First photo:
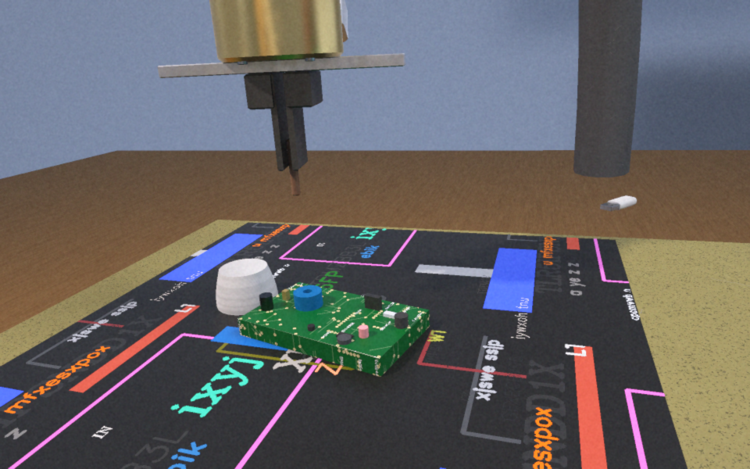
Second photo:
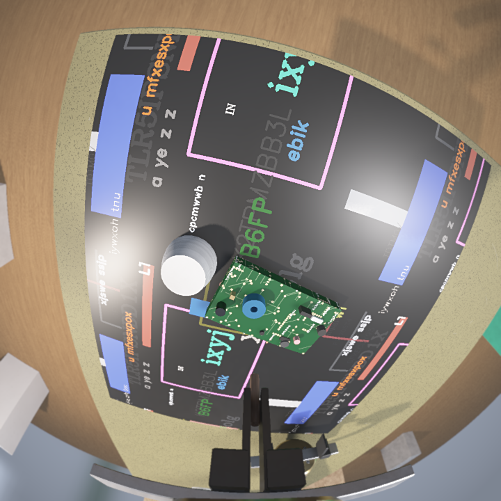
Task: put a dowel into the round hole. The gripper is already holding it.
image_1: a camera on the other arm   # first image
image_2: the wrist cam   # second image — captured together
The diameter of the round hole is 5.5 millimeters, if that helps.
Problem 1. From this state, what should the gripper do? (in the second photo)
It's lined up and straight, so slide it straight in.
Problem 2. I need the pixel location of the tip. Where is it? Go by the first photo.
[296, 195]
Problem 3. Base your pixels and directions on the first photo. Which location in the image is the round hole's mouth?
[307, 291]
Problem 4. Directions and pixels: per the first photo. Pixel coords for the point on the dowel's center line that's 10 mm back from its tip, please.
[294, 177]
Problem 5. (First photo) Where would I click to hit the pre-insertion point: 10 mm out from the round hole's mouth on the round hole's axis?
[305, 275]
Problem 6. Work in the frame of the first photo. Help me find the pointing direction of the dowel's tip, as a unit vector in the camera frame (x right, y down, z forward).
[0.05, 0.94, 0.33]
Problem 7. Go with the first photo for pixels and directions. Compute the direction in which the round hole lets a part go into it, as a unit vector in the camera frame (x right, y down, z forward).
[0.05, 0.94, 0.33]
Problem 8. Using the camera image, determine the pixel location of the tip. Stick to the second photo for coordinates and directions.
[254, 374]
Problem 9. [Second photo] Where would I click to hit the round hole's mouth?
[254, 309]
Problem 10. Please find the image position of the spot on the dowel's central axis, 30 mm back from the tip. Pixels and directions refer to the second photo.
[254, 423]
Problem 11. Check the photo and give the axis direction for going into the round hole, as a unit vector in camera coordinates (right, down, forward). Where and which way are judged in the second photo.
[0.02, -0.38, 0.92]
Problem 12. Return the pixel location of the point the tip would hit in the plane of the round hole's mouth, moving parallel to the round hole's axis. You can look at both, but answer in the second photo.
[253, 309]
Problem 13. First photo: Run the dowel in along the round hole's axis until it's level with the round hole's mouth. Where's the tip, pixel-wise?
[307, 291]
